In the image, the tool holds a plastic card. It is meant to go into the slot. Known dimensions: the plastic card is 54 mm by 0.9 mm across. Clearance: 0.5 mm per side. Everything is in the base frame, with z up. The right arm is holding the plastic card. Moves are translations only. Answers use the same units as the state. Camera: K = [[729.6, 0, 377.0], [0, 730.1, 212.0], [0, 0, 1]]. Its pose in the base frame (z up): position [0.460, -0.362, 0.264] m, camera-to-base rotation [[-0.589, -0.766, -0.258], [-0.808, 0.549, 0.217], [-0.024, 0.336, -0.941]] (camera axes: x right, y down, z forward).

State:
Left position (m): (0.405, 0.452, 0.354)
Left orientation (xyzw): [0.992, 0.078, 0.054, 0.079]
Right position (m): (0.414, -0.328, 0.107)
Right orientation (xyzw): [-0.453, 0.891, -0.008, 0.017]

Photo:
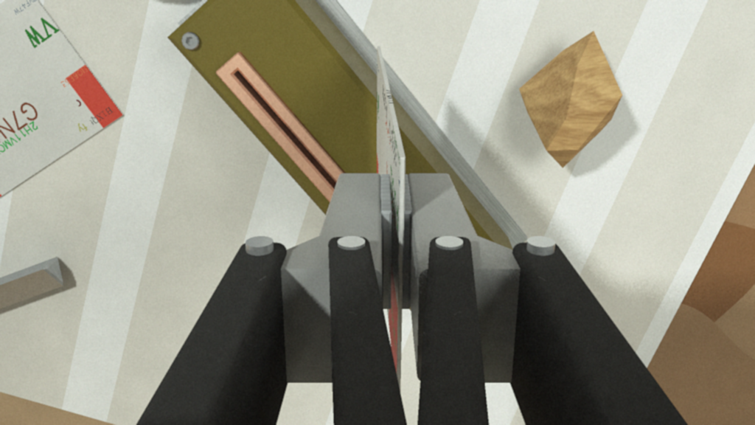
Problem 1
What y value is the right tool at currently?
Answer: -0.328
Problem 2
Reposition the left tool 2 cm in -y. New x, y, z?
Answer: (0.405, 0.432, 0.354)
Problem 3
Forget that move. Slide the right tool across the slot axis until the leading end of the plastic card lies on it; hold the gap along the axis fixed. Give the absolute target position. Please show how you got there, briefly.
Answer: Now at (0.414, -0.328, 0.107)
Move by (0.013, 0.022, 0.000)
x: 0.414 + 0.013 = 0.427
y: -0.328 + 0.022 = -0.306
z: 0.107 + 0.000 = 0.107
So: (0.427, -0.306, 0.107)
